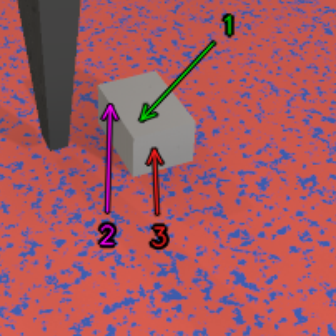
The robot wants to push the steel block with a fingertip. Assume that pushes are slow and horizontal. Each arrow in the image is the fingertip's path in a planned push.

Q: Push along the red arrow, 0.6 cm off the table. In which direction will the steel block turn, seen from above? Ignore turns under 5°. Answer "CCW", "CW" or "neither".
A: neither
